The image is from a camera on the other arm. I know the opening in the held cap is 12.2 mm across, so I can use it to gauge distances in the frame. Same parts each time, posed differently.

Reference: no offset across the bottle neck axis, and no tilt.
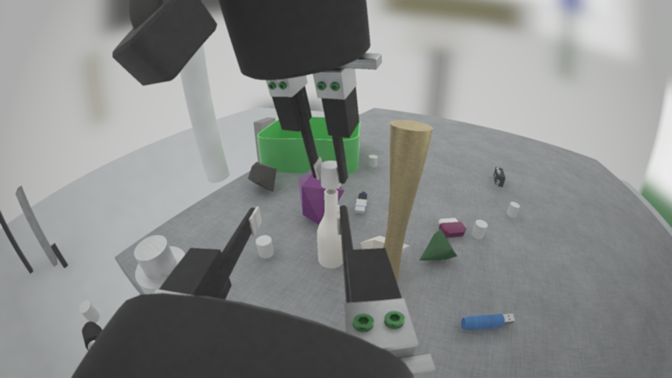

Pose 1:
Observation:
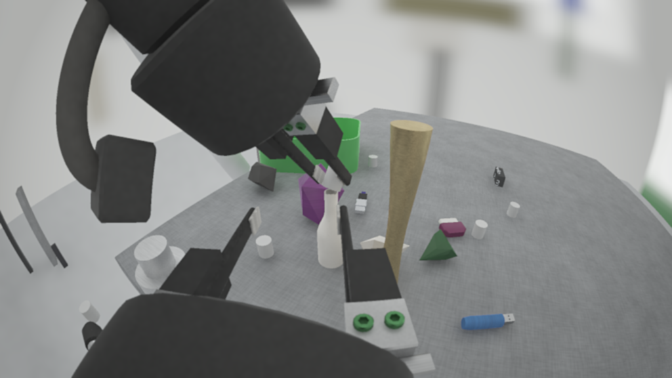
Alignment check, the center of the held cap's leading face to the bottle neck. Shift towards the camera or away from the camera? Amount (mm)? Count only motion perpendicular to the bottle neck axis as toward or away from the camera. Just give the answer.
0.2 mm away
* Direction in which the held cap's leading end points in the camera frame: [-0.36, 0.92, 0.17]
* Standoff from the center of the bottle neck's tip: 3.7 mm

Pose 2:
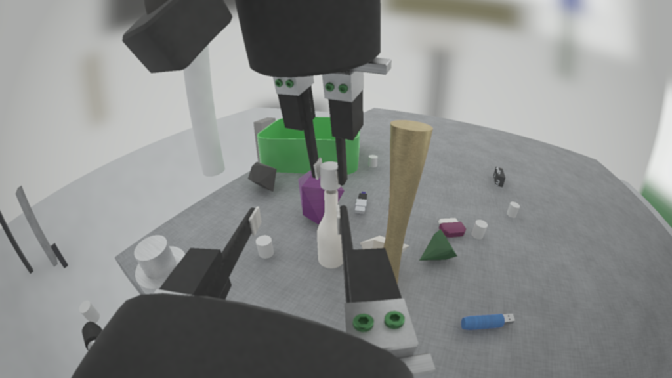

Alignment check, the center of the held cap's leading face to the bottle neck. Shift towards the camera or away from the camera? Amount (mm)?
0.1 mm away
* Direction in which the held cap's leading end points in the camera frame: [0.00, 0.88, 0.48]
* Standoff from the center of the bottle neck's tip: 5.5 mm

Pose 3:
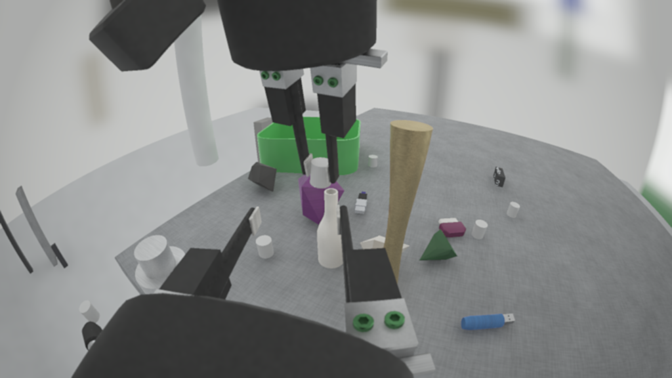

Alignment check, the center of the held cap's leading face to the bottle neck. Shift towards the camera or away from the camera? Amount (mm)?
7.7 mm away
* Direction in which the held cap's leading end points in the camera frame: [-0.10, 0.85, 0.52]
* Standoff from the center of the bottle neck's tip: 12.2 mm

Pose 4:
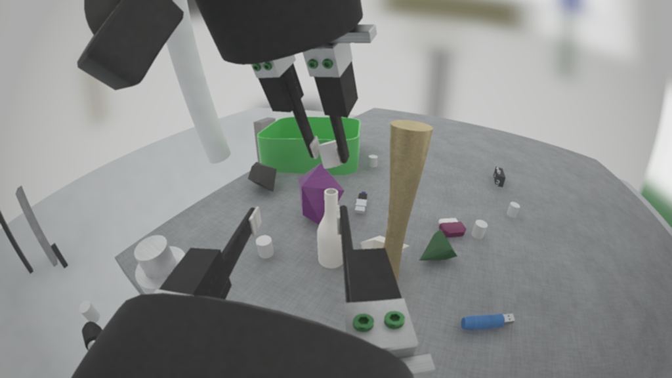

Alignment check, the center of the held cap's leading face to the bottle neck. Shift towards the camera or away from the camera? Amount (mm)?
4.1 mm away
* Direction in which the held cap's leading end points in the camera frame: [0.26, 0.93, 0.25]
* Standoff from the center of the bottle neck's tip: 25.6 mm

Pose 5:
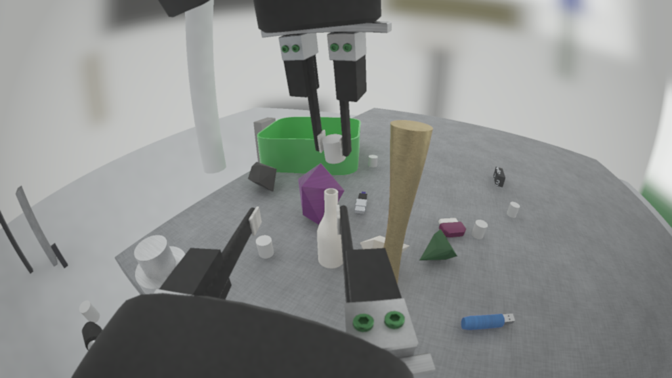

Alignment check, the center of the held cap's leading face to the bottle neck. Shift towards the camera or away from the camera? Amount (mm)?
8.0 mm towards
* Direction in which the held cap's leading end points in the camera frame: [0.12, 0.79, 0.60]
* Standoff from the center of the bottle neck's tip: 26.5 mm

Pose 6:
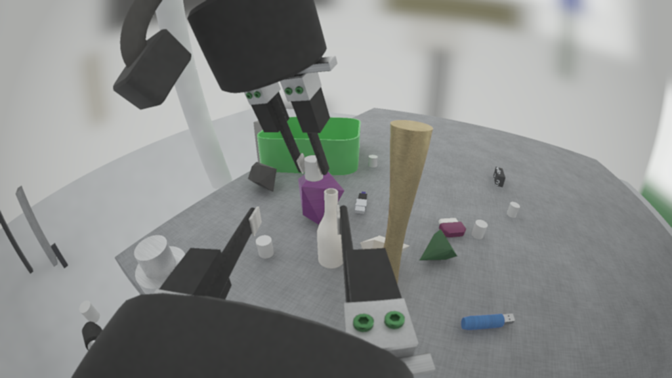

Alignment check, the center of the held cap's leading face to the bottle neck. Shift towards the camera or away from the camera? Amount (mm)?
21.9 mm towards
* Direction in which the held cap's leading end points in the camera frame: [-0.02, 0.87, 0.49]
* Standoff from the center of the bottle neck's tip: 2.9 mm

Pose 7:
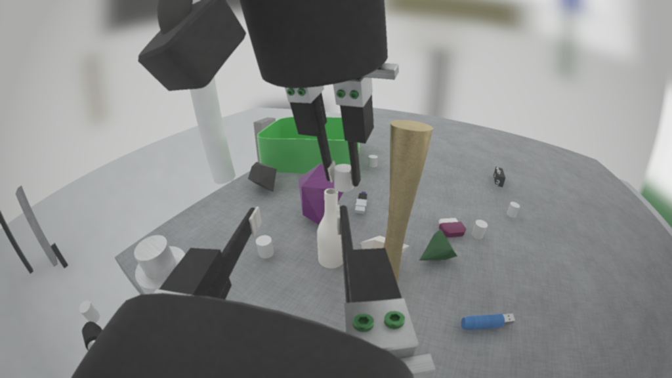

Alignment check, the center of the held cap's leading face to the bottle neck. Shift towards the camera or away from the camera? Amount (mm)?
4.9 mm towards
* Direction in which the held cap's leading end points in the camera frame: [-0.01, 0.88, 0.48]
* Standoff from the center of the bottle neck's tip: 1.3 mm
